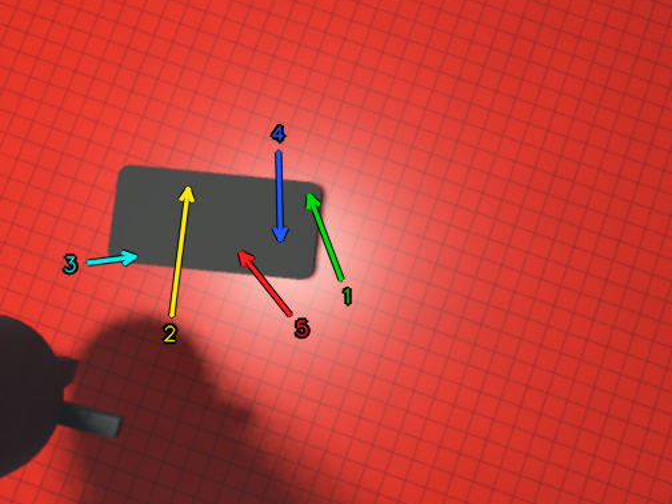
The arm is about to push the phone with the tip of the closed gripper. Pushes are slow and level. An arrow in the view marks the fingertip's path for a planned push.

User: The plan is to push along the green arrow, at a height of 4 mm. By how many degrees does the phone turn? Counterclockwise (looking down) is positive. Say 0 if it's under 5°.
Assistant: 15
